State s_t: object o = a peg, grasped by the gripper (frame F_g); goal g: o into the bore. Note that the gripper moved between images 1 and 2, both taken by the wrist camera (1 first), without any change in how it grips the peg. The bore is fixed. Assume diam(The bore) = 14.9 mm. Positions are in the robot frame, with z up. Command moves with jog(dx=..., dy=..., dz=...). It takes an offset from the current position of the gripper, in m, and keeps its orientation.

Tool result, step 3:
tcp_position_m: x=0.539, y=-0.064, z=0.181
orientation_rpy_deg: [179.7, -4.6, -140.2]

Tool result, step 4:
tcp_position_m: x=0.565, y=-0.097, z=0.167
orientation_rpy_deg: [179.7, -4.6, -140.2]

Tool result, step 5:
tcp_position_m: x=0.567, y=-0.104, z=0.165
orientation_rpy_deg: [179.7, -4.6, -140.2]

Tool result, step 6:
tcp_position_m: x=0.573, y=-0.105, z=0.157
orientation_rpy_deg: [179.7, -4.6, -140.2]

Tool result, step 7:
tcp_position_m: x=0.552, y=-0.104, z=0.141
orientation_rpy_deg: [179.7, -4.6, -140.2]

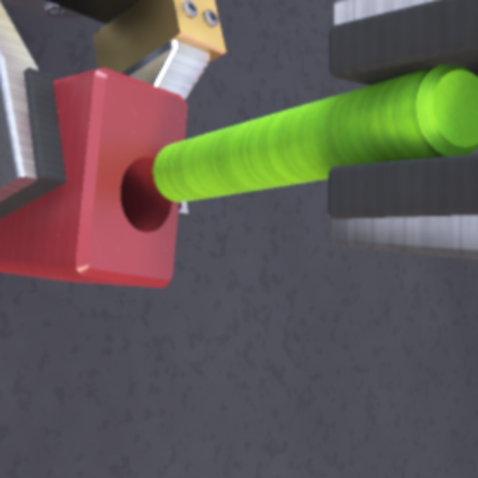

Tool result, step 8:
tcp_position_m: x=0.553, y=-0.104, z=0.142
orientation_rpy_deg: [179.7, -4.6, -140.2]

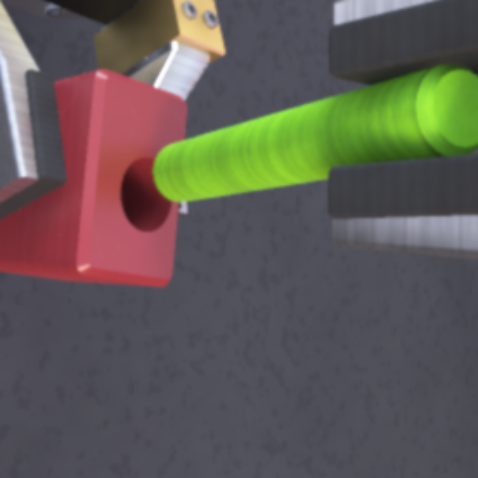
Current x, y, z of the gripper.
x=0.553, y=-0.104, z=0.142
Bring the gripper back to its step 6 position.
jog(dx=0.020, dy=-0.001, dz=0.015)
